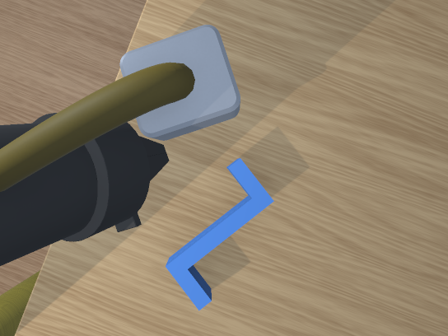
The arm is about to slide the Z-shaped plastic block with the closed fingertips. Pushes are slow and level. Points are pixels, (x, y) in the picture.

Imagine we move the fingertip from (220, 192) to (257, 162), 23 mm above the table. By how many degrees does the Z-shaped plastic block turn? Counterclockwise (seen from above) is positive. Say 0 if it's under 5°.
-11
